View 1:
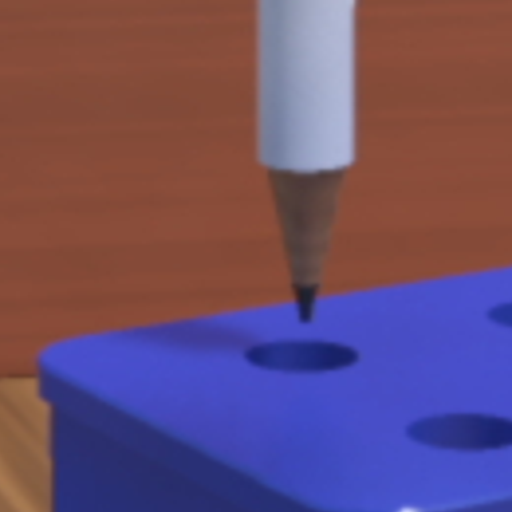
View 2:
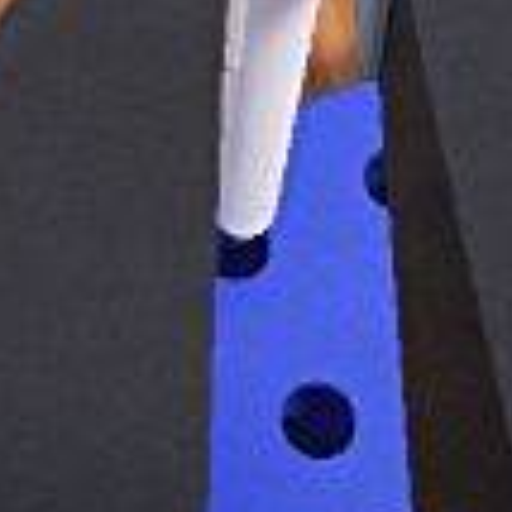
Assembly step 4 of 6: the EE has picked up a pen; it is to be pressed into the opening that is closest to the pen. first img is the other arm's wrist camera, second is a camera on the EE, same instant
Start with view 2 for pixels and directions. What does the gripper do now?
It's lined up and straight, so slide it straight in.
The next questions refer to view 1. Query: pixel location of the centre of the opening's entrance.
(301, 356)
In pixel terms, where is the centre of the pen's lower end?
(305, 321)
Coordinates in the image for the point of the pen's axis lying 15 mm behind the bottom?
(305, 146)
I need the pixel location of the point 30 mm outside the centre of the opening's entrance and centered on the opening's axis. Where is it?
(303, 3)
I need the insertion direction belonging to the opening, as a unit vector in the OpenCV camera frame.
[-0.01, 0.92, 0.39]
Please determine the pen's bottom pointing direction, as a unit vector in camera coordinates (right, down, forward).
[0.00, 0.92, 0.39]
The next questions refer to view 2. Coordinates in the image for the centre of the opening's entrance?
(235, 245)
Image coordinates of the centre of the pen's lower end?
(238, 242)
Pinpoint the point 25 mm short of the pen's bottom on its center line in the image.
(248, 175)
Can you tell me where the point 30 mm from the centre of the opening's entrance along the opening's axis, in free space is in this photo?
(248, 164)
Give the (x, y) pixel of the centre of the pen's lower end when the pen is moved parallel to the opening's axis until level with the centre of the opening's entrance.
(237, 249)
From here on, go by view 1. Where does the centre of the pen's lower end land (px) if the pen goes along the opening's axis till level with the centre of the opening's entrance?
(305, 357)
